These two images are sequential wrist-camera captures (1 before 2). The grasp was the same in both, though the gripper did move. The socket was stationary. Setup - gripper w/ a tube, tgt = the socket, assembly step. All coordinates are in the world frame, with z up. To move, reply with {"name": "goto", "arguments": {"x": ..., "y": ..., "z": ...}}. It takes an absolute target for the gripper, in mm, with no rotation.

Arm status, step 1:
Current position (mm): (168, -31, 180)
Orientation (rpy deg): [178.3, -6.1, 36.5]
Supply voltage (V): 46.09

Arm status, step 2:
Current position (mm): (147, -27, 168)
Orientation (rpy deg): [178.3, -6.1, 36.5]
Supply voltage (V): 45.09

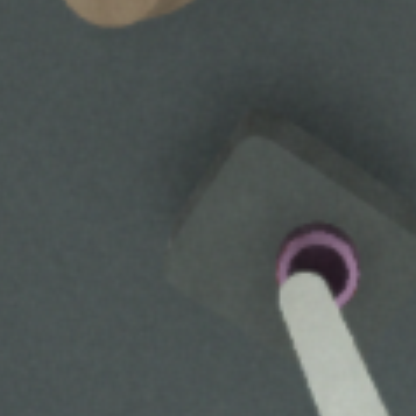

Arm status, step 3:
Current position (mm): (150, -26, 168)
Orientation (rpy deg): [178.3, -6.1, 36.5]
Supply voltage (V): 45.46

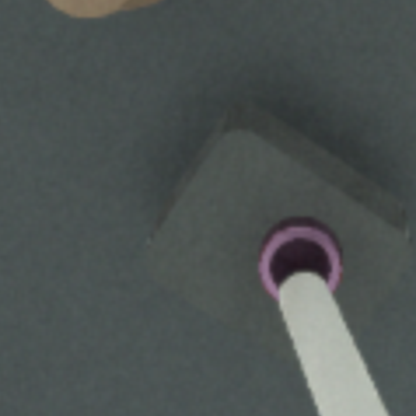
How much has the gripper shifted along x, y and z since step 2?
(3, 1, 0)

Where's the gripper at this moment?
(150, -26, 168)
